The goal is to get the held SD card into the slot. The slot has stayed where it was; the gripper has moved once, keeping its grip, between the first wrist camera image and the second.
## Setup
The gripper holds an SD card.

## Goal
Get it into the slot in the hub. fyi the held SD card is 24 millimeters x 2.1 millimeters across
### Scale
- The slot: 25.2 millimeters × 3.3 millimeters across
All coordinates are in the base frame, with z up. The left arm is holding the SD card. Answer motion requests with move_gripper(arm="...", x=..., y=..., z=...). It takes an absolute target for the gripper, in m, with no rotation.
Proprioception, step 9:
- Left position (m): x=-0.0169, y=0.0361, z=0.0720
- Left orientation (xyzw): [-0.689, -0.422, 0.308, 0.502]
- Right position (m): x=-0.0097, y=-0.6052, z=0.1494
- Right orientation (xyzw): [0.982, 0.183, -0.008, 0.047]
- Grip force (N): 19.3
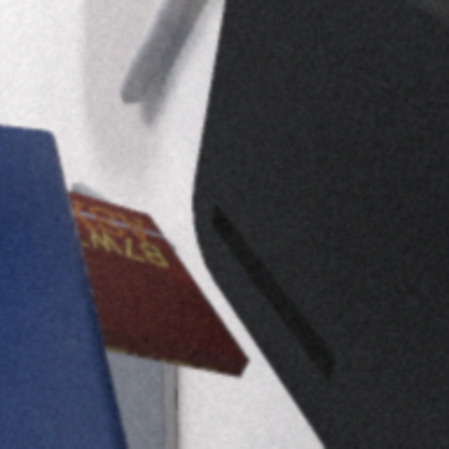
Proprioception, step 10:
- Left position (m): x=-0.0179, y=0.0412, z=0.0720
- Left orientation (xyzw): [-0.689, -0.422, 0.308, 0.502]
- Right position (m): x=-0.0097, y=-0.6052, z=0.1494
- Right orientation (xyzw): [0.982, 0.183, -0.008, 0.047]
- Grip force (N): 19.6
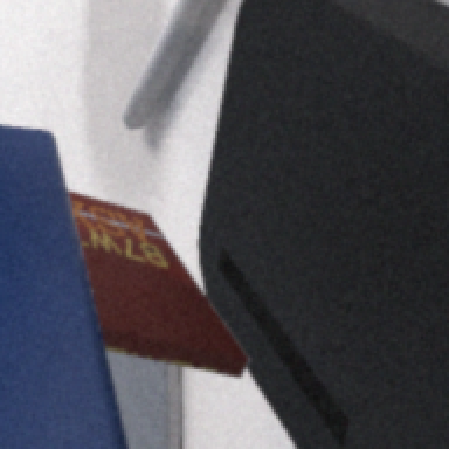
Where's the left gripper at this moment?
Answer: x=-0.0179, y=0.0412, z=0.0720
